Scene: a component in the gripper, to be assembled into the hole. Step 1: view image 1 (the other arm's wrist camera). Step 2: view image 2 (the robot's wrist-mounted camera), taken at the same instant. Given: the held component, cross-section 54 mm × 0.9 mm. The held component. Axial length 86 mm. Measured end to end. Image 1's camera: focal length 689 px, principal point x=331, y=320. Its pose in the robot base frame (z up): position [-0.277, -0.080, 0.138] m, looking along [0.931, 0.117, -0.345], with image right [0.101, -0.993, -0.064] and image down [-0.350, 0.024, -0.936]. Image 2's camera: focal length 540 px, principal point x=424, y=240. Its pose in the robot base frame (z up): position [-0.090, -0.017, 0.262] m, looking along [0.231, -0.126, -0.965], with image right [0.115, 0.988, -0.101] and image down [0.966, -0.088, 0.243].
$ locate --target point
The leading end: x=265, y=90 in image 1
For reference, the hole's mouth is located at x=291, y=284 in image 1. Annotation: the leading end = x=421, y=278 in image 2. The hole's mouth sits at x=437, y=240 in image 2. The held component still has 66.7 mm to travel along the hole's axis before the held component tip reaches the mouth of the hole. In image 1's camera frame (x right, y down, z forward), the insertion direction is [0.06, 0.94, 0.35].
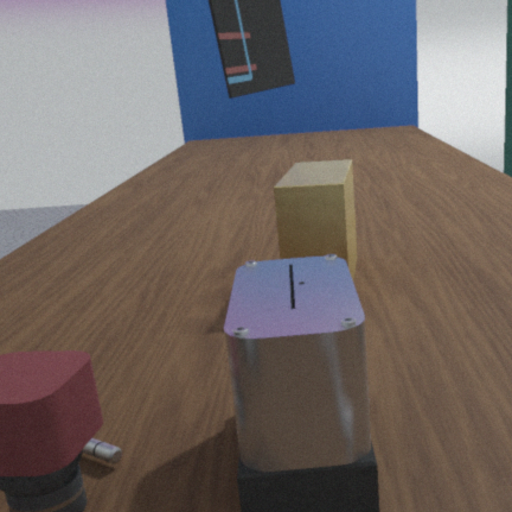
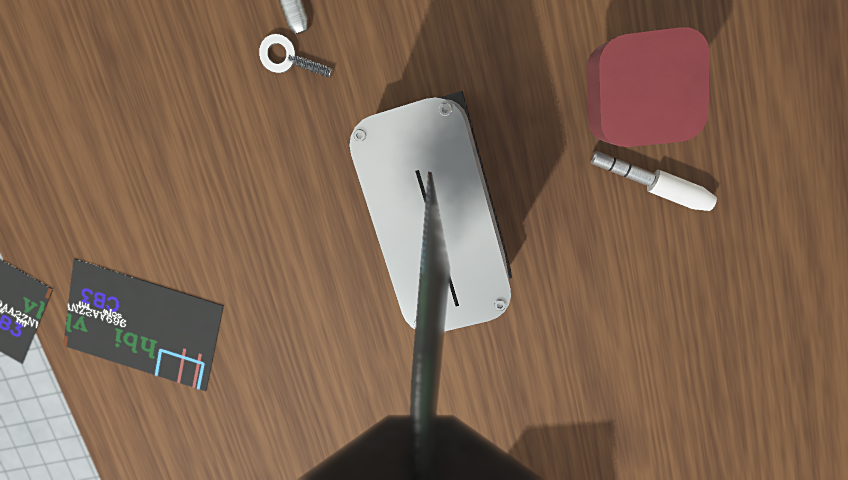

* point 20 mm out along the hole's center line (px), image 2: x=433, y=254
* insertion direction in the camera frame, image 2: [0.10, -0.24, 0.96]
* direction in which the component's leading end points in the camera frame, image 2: [0.00, -0.22, 0.98]
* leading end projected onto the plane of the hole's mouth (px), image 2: x=440, y=222

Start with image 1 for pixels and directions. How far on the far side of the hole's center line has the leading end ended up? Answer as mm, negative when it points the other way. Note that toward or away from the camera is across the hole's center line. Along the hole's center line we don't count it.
-6

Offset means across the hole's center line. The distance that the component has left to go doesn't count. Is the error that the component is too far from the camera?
No

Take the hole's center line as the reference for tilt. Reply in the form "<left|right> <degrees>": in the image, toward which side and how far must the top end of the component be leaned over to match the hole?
right 6

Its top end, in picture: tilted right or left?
left

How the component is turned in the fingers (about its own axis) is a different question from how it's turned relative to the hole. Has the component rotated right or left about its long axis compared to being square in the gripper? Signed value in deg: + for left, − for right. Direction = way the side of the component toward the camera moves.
4

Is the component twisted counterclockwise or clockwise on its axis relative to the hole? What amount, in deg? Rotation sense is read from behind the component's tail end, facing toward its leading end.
clockwise, 21°

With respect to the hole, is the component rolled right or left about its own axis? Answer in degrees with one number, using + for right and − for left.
-21
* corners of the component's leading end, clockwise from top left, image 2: x=427, y=177, x=431, y=177, x=415, y=371, x=411, y=370
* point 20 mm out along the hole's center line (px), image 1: x=287, y=229
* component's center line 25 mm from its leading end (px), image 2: x=421, y=312
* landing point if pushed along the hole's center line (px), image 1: x=284, y=290

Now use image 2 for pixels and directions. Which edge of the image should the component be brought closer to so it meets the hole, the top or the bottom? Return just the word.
bottom

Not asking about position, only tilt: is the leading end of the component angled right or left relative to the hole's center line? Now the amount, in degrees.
left, 6°

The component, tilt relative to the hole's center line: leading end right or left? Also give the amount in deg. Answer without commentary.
left, 6°
